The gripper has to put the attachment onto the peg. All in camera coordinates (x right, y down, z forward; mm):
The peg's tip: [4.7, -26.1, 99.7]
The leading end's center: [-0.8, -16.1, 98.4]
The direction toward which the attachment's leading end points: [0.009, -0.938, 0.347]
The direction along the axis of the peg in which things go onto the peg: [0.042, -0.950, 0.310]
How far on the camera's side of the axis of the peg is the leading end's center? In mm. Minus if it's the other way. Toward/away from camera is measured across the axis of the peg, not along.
-1.8

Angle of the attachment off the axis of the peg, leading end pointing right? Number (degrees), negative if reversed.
-1.9

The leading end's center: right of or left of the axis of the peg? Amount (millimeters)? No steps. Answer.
5.1 mm left

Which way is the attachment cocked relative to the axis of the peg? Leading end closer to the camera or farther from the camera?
Farther
